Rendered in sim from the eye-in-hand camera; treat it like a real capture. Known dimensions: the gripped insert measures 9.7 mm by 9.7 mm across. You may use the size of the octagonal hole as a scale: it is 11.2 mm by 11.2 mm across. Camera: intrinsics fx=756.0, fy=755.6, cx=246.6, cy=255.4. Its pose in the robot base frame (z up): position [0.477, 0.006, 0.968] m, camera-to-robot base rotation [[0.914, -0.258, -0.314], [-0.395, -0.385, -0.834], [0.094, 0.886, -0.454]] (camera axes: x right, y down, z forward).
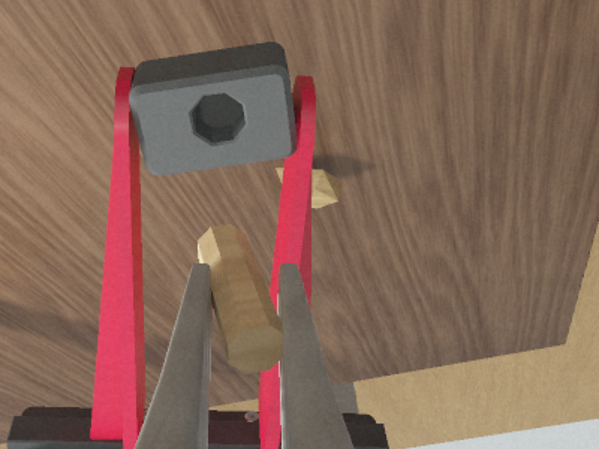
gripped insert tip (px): [222, 246]
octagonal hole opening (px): [218, 119]
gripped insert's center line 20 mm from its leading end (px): [242, 304]
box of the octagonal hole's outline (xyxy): [191, 94, 245, 143]
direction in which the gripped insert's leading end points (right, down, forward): [-0.20, -0.53, 0.82]
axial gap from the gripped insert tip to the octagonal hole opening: 26.8 mm
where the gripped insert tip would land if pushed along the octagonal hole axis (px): [222, 181]
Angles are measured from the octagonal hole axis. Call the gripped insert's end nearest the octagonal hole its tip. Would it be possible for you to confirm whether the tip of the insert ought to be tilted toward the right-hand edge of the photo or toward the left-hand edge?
It ought to be tilted toward the right-hand edge.
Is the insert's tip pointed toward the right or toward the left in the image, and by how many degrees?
Toward the left, 10°
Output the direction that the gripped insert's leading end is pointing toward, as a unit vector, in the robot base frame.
[-0.31, -0.40, -0.86]
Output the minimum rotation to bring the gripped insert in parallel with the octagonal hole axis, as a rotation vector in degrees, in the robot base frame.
[-2, -9, 5]
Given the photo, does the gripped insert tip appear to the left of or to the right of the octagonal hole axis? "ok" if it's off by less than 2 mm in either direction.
ok
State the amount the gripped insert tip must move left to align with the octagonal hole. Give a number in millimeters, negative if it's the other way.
1.0
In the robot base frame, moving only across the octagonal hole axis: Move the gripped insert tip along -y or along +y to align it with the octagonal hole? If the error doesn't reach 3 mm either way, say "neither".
+y
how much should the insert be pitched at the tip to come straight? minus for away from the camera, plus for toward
+2°
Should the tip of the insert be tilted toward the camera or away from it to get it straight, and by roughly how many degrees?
Toward the camera, 2°
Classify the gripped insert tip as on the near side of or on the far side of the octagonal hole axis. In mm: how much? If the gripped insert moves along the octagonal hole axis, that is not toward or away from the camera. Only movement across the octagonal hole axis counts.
15.2 mm to the far side
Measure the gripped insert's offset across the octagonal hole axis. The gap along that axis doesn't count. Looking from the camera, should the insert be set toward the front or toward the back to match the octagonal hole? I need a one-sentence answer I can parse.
It should be set toward the front.
